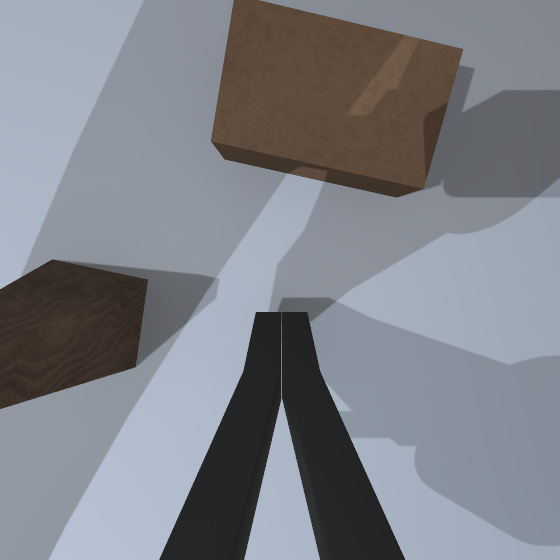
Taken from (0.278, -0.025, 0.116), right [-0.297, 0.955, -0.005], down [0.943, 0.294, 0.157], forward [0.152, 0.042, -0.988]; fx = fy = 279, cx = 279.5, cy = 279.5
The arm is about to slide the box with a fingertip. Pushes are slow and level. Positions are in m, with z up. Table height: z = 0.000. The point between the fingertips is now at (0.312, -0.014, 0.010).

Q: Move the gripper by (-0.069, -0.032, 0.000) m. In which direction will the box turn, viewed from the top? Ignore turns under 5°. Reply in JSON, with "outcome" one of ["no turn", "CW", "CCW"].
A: {"outcome": "CW"}

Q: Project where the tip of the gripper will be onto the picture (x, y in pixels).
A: (253, 122)

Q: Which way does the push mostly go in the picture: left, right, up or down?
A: up
